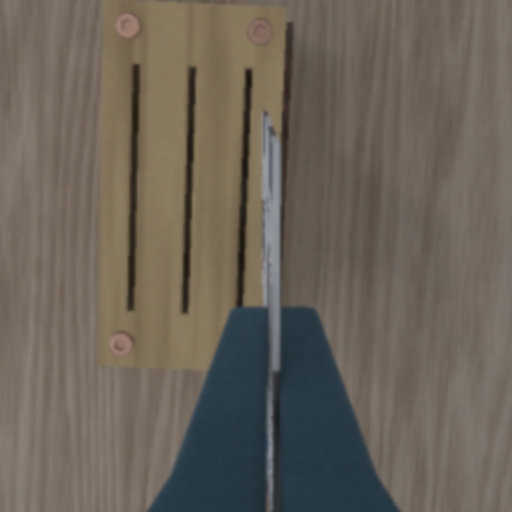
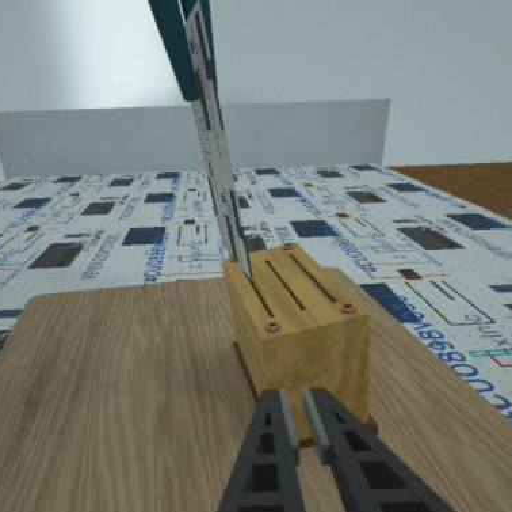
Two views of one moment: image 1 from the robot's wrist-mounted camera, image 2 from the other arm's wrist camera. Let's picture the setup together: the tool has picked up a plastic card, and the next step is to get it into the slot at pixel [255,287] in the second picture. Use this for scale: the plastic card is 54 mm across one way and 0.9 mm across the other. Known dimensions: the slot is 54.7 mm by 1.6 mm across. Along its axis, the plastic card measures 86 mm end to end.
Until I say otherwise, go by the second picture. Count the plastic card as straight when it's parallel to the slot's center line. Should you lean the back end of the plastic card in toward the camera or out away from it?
toward
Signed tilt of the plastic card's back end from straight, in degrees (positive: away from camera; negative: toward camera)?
+3°
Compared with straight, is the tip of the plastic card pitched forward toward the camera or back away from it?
The tip is pitched forward toward the camera.
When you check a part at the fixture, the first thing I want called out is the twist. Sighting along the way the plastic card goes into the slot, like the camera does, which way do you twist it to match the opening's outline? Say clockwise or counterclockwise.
clockwise
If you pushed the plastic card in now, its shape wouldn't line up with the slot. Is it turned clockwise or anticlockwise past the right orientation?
It's turned anticlockwise past it.
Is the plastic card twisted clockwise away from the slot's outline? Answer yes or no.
No
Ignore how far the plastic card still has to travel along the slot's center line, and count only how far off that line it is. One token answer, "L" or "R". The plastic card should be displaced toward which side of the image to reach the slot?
R
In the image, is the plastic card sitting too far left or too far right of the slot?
Left
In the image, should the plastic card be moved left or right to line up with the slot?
Right
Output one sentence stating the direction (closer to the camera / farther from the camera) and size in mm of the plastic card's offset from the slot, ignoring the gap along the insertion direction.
The plastic card is 8 mm farther from the camera.
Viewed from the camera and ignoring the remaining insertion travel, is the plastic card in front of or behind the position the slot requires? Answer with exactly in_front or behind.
behind
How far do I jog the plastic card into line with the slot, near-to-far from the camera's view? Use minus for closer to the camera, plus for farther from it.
-8 mm
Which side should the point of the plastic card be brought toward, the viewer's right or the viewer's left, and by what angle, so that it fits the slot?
The viewer's left, 2°
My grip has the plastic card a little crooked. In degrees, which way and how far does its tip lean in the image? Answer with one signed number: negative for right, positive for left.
-2°
